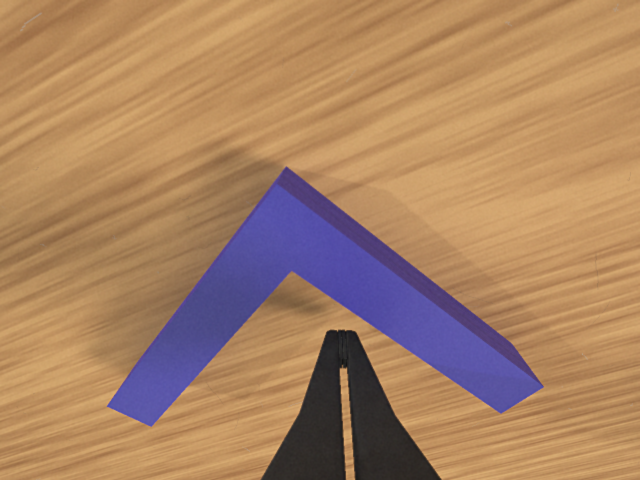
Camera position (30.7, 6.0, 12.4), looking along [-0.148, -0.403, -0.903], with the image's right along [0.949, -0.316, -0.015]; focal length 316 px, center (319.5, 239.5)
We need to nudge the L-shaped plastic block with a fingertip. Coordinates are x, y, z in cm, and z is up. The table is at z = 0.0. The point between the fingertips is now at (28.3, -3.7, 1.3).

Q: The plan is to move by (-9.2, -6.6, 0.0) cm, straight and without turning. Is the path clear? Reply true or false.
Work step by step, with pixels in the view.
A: Path of the gripper's tip: (341, 334) to (222, 455)
Height above the table: 1.3 cm to 1.3 cm
Nothing is in the way.
Answer: true

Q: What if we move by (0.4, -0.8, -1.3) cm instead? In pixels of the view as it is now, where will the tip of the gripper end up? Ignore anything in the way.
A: (352, 325)
